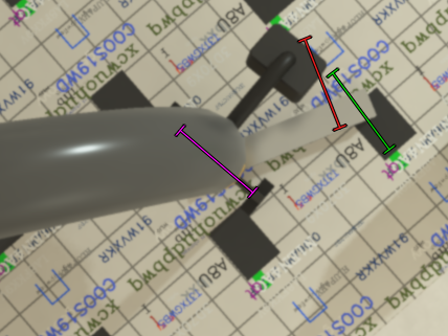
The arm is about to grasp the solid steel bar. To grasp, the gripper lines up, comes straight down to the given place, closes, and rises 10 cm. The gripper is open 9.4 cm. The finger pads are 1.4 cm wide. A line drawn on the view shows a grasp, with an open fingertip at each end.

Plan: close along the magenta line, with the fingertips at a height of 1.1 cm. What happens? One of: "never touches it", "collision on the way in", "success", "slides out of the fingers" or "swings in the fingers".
swings in the fingers
